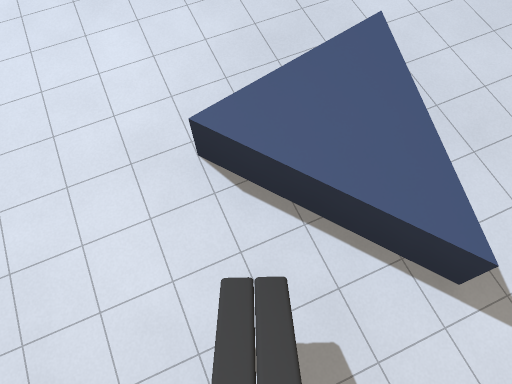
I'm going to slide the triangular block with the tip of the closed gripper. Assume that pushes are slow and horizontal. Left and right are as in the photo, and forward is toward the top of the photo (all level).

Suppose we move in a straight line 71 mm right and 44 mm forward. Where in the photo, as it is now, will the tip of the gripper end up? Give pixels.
(491, 152)

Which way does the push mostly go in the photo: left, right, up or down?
right

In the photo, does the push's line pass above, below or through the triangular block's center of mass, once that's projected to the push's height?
Below it

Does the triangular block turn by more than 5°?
Yes

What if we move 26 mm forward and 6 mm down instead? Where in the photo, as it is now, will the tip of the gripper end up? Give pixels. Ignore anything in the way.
(254, 215)
